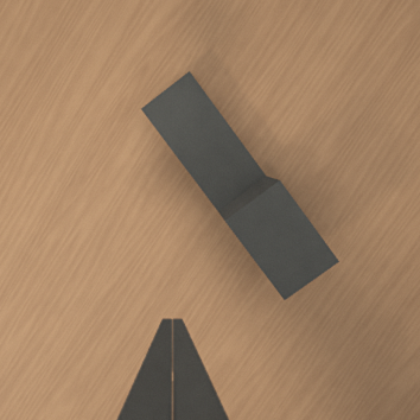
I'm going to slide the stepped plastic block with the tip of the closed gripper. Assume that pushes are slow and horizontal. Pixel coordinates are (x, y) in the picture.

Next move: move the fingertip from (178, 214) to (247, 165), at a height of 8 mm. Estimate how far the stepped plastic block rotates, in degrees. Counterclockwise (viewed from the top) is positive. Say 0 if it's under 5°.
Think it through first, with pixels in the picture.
In the picture, it goes mostly right.
The center of mass is at (252, 206). Projected to the push's height, it's at (248, 203).
The push's line passes above the center of mass.
Pushing right, above the center of mass, turns it clockwise.
Answer: -35
